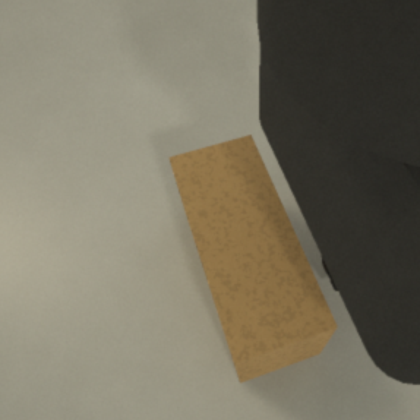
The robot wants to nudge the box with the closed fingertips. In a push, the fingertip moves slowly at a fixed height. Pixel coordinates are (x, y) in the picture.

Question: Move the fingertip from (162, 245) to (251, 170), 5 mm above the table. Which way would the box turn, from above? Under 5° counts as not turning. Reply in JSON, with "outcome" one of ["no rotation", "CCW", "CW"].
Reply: {"outcome": "CW"}
